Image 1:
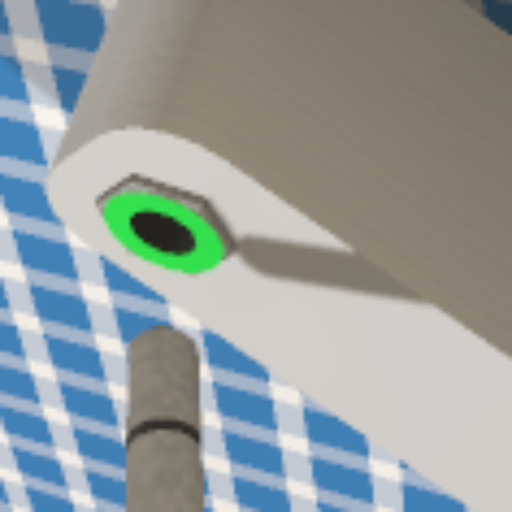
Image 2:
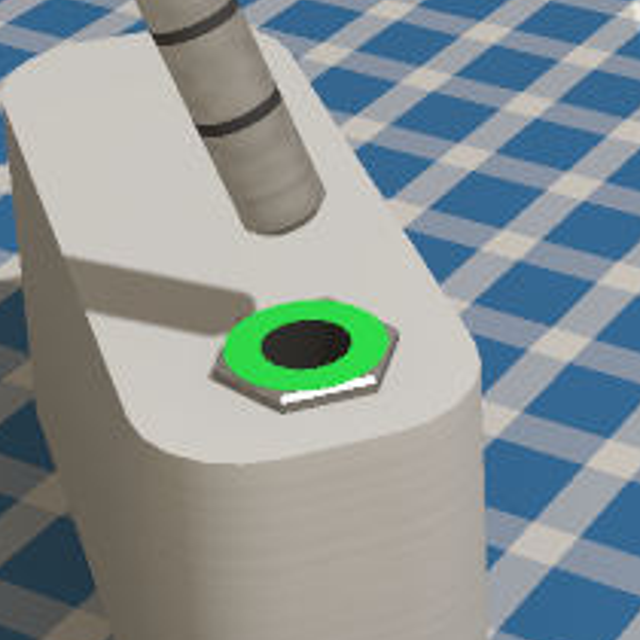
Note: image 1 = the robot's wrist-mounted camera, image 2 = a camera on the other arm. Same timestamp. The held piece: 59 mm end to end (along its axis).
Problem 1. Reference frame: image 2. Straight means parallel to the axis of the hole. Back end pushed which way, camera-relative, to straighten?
Toward the camera.

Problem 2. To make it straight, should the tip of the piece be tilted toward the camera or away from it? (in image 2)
The tip should be tilted 5.9° away from the camera.

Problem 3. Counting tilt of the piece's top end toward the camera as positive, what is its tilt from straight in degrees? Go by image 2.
-5.9°

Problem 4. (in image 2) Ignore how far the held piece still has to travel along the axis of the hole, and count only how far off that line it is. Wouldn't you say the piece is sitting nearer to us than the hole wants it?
No

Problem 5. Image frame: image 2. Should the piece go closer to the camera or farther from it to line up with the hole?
Closer

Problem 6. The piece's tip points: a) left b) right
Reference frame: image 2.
b

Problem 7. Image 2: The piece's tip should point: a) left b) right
a

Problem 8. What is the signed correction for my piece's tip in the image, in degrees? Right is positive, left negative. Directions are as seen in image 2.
-19.9°

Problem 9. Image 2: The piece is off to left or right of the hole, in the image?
Left

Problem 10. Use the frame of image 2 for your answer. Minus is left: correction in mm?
1 mm

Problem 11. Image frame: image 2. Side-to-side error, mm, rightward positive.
-1 mm
